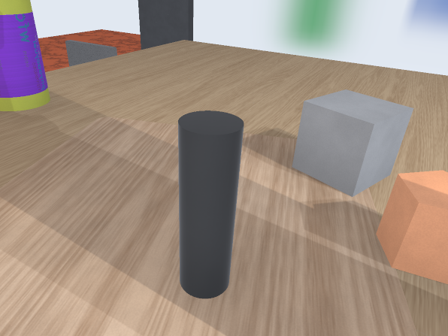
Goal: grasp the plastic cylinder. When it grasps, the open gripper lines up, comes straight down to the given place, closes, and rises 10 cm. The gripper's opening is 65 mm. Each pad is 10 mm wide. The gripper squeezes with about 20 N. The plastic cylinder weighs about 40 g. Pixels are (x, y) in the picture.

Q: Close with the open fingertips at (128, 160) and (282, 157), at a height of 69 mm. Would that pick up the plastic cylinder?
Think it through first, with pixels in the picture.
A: Way in: clear.
The fingers overlap it by 17 mm from their tips.
Width at the pads: 25 mm
Once gripped, the pads press on it head-on.
Weight: about 40 g
Center of mass: (207, 211), 2 mm horizontally from the middle of where it's gripped
The pads can hold that.
Answer: Yes
